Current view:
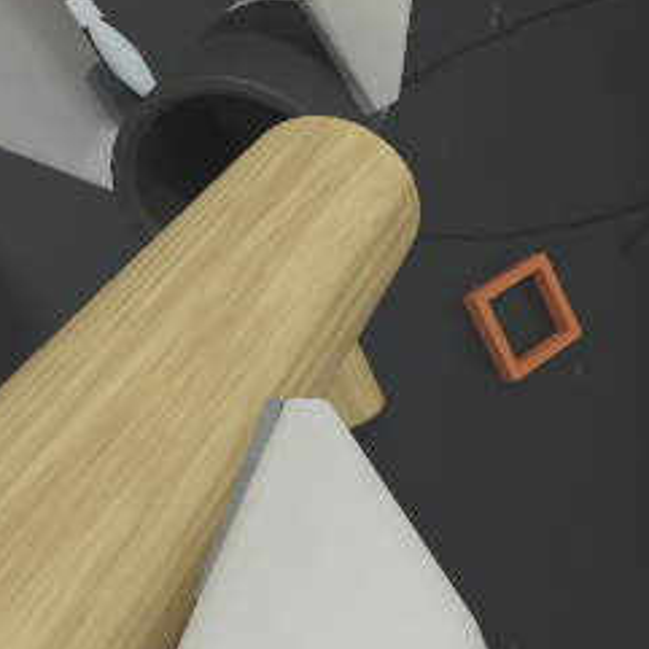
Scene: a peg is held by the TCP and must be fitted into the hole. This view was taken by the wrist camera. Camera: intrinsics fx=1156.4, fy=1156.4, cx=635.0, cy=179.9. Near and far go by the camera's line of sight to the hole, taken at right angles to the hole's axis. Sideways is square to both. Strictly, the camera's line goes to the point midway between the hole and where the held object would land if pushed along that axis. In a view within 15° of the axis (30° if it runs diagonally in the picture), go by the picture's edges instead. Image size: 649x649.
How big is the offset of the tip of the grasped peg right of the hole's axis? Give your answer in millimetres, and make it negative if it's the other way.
12.6
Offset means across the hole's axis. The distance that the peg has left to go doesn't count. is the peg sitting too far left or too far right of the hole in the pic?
too far right
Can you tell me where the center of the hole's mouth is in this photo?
[228, 185]
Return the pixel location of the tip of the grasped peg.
[334, 195]
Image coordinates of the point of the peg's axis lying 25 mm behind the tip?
[262, 287]
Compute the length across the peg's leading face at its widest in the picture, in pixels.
154
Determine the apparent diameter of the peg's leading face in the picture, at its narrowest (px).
130
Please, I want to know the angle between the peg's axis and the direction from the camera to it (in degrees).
31
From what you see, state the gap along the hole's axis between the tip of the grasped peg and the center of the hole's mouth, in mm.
1.7
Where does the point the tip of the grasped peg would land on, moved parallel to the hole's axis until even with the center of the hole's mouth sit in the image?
[336, 190]
